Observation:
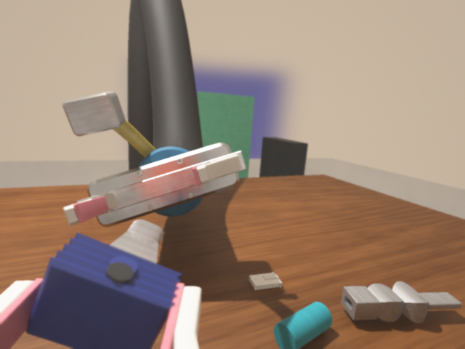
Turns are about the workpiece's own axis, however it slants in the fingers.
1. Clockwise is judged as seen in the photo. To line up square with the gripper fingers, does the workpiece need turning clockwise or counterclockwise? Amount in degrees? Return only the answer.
Counterclockwise, 23°

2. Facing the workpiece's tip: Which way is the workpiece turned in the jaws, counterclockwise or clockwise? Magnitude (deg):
Counterclockwise, 23°

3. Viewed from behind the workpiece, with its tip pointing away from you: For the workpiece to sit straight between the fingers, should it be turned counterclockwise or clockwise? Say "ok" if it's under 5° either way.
Counterclockwise

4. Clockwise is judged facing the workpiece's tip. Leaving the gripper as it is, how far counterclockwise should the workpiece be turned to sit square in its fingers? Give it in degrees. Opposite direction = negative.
-23
